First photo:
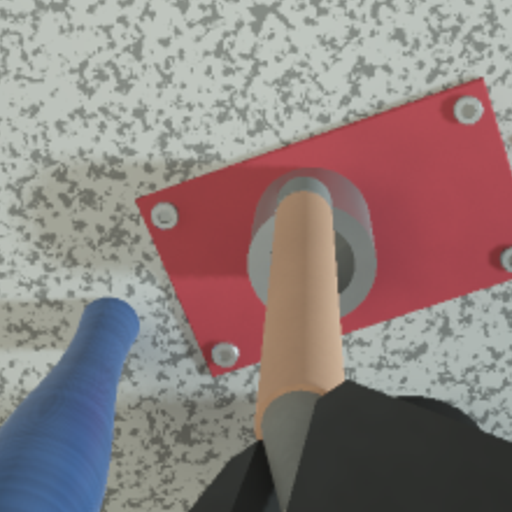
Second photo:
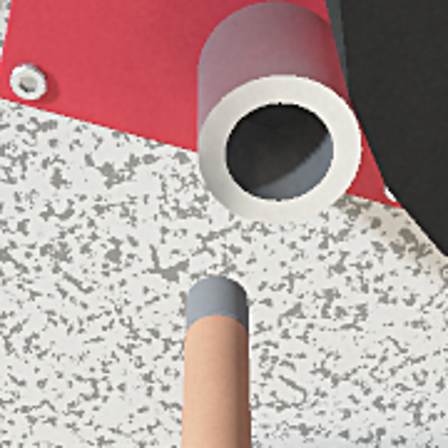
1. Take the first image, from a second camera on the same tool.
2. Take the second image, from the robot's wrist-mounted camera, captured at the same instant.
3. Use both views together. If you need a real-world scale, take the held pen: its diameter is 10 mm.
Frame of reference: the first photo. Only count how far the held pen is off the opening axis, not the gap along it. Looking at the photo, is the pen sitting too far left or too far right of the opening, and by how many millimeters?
Too far left, 1.7 mm

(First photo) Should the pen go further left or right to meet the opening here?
right

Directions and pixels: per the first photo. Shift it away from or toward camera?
Away
